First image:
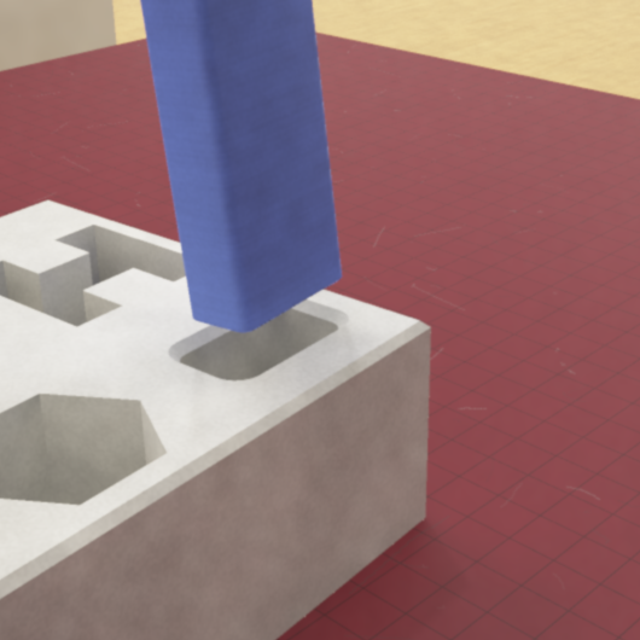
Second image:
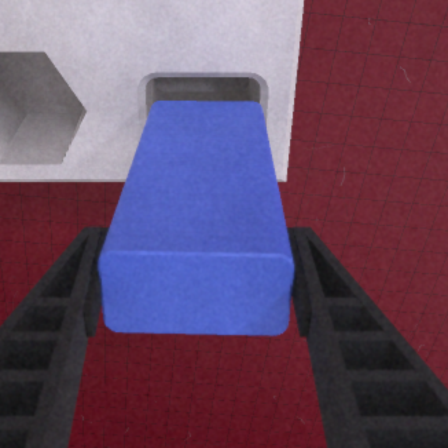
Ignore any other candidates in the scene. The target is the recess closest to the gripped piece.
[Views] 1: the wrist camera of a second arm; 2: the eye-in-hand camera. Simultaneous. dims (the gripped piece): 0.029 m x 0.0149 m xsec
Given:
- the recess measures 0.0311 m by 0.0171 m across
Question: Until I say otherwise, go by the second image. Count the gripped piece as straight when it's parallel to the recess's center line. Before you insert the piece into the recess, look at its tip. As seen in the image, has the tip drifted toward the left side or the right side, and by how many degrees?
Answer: The right side, 2 degrees
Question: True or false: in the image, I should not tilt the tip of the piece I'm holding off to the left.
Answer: False
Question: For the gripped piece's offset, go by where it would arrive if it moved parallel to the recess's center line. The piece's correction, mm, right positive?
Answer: -0.8 mm
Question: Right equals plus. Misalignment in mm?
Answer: 0.8 mm
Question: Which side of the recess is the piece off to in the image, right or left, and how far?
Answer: Right, 0.8 mm
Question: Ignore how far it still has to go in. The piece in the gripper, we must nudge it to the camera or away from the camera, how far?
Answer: To the camera, 1.7 mm.
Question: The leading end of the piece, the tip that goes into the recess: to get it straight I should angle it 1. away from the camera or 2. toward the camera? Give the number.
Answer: 2
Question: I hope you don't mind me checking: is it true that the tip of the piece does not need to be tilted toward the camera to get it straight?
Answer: No
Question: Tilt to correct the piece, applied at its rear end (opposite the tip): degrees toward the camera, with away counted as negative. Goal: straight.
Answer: -5°
